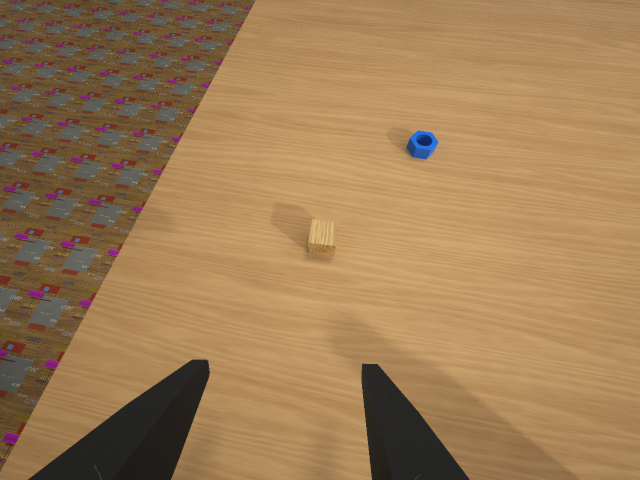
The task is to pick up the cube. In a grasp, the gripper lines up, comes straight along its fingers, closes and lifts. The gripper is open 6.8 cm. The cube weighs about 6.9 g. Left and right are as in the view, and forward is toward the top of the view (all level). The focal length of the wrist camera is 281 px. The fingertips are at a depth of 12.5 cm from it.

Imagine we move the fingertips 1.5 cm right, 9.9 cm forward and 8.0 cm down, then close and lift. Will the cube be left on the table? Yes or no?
No

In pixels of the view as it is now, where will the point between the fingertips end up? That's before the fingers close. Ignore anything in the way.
(319, 244)
